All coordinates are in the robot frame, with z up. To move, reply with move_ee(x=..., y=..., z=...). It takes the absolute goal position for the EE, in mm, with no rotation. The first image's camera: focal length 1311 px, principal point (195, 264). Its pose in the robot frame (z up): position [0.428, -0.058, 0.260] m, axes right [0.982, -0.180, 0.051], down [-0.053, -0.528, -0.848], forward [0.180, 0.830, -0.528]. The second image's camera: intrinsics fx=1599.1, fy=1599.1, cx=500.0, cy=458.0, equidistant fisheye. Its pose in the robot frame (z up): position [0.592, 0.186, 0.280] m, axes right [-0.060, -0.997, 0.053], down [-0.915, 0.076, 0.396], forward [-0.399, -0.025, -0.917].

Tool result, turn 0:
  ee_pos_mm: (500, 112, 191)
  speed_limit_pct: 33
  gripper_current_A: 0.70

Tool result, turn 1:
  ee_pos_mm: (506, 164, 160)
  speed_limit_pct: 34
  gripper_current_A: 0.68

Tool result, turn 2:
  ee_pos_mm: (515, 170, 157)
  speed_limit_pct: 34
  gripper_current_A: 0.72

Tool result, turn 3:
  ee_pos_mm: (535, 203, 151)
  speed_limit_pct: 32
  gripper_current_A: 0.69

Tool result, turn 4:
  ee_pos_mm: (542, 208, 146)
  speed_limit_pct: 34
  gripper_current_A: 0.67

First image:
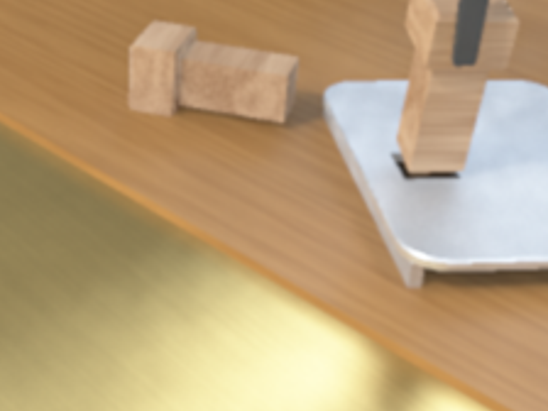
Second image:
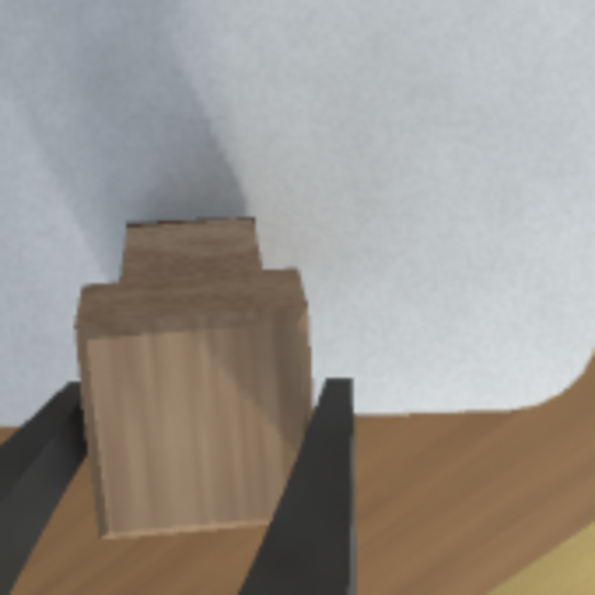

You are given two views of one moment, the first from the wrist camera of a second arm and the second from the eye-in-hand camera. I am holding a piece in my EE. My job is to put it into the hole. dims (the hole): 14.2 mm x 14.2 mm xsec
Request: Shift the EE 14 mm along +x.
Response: move_ee(x=556, y=208, z=146)

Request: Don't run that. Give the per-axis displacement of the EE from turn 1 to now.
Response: (36, 44, -14)

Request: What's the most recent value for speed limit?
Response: 34%

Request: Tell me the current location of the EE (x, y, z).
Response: (542, 208, 146)
